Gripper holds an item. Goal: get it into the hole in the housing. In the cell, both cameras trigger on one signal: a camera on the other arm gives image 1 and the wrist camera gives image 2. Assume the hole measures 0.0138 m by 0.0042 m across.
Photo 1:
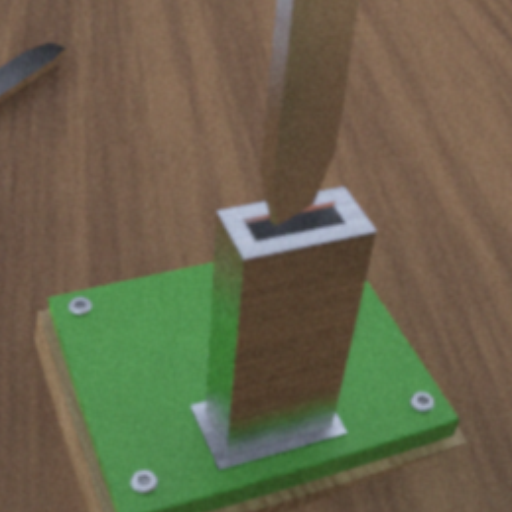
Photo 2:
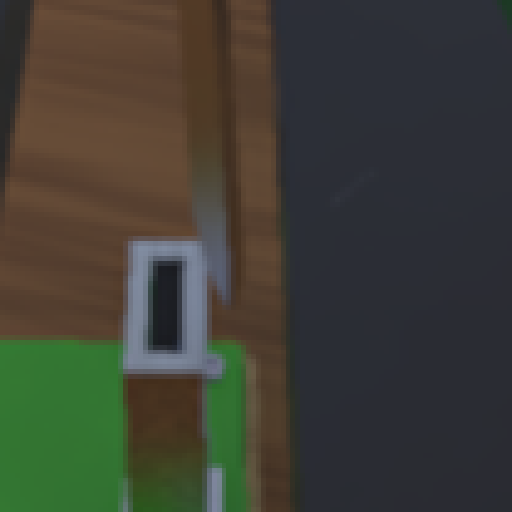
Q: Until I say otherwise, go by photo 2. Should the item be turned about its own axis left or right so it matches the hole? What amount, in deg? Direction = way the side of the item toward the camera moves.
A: Left, 24 degrees

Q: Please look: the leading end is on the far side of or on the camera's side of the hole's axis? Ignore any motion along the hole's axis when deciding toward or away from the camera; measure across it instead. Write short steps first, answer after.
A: Photo 2: leading end at (220, 287), hole at (166, 303)
Photo 1: leading end at (292, 212), hole at (296, 220)
Let g be the gap along the axis, d the offset away from photo 2's camera, and s the offset to the right in photo 2
s ≈ 7.3 mm
In photo 2 it looks 1.6 mm out along the axis: 0.66 g + 0.75 d - 0.02 s = 1.6
In photo 1 it looks -0.7 mm across the axis (right is positive): 0.86 d + 0.51 s = -0.7
Solving: g = 8.5 mm, d = -5.1 mm
Answer: Camera's side

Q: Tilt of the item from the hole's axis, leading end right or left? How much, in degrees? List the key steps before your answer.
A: Leading end at (220, 287)
30 mm back along its center line: (208, 97)
If it were straight, that would be at (219, 100)
The difference has a component of 10.5 px left
At about 8.03 px/mm, that's 10.5 / 8.03 = 1.3 mm
Its back end leans asin(1.3 / 30) = 2° that way, so its leading end points right
Answer: Right, 2 degrees

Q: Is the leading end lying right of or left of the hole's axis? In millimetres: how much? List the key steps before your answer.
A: Leading end at (220, 287), hole at (166, 303)
Gap along the axis ≈ 8.4 mm
Pushed straight in, it lands at (221, 337)
Its miss has a component of 54.5 px right
Scale that way ≈ 7.48 px/mm
Offset = 54.5 / 7.48 = 7.3 mm
Answer: Right, 7.3 mm

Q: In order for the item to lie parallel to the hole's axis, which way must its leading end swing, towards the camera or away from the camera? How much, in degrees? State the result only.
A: Away, 1 degree

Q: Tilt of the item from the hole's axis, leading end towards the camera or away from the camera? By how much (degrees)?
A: Towards, 1 degree

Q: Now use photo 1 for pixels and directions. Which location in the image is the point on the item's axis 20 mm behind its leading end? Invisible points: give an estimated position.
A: (310, 73)

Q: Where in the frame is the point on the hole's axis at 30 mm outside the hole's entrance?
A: (323, 31)

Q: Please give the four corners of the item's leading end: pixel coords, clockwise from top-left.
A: (270, 221), (307, 200), (314, 204), (276, 225)

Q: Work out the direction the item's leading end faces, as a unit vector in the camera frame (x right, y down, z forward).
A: [-0.08, 0.75, 0.66]

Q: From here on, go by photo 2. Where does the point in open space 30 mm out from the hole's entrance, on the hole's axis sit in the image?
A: (162, 124)

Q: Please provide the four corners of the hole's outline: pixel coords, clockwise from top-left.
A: (152, 260), (182, 260), (180, 350), (148, 349)

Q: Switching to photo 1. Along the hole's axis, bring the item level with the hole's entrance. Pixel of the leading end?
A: (286, 261)

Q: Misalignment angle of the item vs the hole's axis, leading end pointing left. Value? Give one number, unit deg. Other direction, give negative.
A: 0

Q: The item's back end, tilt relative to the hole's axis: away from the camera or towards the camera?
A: Away

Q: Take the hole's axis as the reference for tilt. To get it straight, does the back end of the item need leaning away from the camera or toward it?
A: Toward the camera
